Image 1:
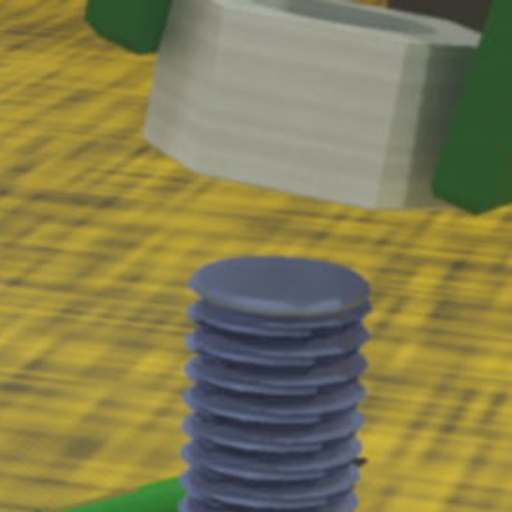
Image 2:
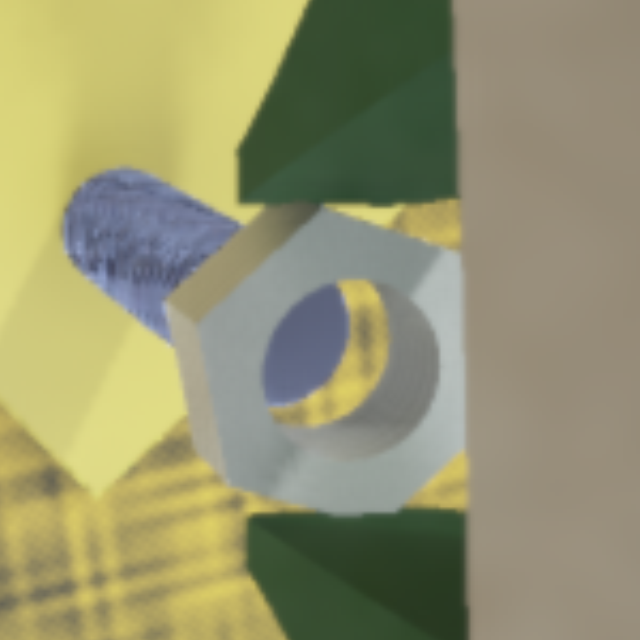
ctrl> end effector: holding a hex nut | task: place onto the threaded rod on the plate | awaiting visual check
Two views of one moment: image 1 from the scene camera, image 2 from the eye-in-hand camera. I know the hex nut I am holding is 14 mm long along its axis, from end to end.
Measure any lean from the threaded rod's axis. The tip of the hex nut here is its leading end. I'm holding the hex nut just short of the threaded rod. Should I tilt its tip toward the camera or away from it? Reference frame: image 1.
Away from the camera.
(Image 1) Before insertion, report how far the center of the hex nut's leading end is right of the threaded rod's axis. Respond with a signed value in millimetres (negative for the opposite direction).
2
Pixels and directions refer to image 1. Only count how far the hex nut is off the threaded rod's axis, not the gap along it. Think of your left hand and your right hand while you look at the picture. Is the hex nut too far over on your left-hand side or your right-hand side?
It's too far over on the right-hand side.
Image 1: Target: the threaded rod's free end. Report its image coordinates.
(280, 278)
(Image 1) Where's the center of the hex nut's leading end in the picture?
(310, 175)
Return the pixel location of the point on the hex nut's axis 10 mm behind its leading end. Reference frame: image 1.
(333, 57)
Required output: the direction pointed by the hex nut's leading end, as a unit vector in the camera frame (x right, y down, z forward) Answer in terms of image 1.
[-0.17, 0.95, 0.27]
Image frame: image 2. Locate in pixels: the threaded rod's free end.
(282, 335)
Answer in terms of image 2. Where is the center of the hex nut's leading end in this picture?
(308, 342)
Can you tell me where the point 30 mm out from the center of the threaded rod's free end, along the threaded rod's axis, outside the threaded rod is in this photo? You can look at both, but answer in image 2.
(419, 426)
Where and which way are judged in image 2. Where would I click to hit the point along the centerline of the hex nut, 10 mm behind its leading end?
(340, 363)
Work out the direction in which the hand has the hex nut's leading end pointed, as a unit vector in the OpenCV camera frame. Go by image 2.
[-0.26, -0.22, 0.94]
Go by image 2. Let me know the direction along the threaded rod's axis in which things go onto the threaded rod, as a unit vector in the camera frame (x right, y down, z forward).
[-0.37, -0.30, 0.88]
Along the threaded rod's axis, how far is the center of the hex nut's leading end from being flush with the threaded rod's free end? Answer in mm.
9 mm
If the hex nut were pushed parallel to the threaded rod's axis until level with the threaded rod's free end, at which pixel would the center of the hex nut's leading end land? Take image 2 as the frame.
(272, 319)
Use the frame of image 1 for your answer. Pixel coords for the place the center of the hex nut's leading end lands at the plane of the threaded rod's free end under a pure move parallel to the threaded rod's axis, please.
(304, 278)
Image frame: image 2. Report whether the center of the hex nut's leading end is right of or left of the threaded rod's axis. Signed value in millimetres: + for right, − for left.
-1
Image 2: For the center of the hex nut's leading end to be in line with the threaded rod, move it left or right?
Right
